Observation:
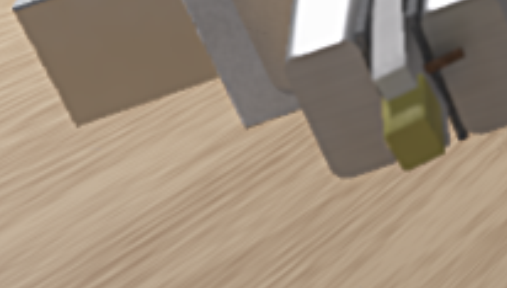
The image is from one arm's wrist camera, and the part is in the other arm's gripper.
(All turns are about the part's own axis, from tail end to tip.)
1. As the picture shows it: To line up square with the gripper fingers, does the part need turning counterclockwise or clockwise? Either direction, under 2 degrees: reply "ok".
clockwise
